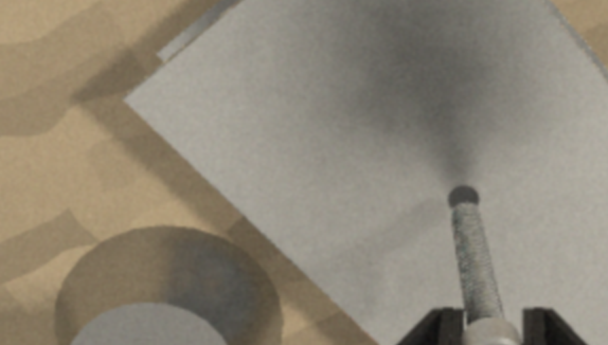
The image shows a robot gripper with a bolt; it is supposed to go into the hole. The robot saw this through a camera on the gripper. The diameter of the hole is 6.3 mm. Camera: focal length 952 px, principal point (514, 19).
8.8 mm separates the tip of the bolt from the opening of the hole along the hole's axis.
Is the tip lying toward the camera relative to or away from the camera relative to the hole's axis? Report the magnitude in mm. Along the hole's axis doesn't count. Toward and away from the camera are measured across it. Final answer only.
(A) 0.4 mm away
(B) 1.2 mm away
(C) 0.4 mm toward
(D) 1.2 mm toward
D
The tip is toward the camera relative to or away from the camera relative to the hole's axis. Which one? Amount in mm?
1.2 mm toward
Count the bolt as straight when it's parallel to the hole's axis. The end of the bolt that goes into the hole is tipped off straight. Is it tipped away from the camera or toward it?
toward
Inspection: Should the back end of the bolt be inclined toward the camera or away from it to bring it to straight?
The back end should be inclined 2° toward the camera.
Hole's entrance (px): (463, 199)
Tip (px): (466, 215)
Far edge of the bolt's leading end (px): (467, 229)
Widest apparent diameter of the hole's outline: 32 px
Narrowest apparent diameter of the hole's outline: 29 px
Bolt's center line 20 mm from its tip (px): (477, 276)
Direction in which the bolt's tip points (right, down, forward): [-0.14, -0.31, 0.94]
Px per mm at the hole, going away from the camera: 4.6
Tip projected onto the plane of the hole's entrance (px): (463, 194)
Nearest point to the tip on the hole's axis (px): (466, 221)
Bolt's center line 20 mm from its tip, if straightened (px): (473, 273)
